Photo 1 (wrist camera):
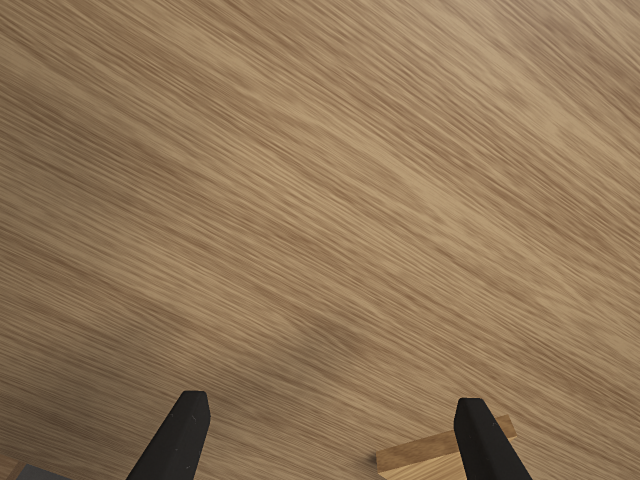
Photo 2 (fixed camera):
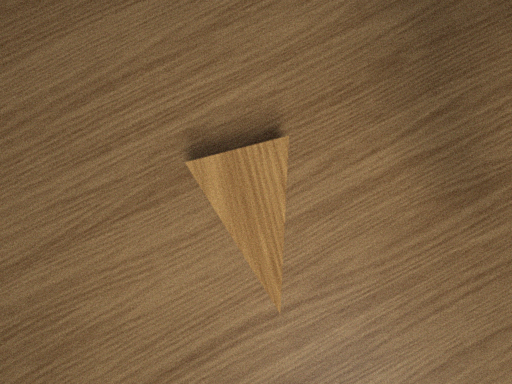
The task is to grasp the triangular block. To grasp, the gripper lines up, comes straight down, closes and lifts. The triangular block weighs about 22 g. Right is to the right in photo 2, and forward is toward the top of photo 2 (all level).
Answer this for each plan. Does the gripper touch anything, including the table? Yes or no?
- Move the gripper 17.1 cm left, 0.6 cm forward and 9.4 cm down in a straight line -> Yes
